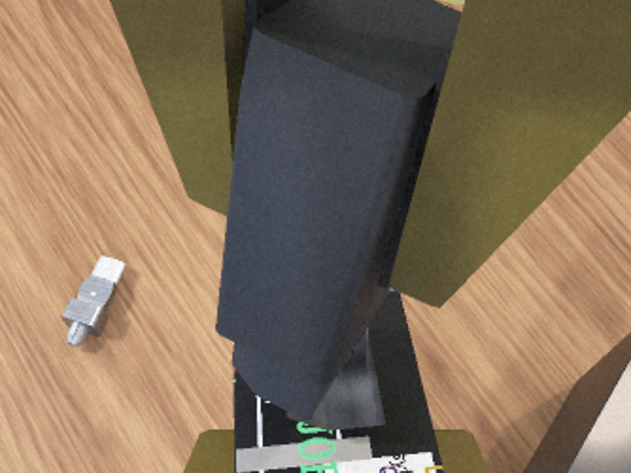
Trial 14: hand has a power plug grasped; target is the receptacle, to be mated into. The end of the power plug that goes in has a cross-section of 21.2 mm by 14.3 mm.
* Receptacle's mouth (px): (329, 375)
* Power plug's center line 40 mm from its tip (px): (360, 99)
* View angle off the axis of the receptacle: 41 degrees
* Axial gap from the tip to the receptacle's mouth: 5 mm
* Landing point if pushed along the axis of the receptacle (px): (298, 377)
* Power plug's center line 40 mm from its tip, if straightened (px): (267, 90)
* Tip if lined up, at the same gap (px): (328, 353)
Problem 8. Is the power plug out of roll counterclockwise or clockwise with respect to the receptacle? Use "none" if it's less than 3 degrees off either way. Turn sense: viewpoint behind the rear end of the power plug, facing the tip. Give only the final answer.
Clockwise
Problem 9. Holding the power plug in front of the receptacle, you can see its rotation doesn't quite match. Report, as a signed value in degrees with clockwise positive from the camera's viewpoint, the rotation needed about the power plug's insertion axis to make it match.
-30 degrees
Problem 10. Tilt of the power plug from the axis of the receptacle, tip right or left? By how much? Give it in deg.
Left, 14 degrees
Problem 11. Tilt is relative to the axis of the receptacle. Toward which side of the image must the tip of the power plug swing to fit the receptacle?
Right
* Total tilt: 14 degrees
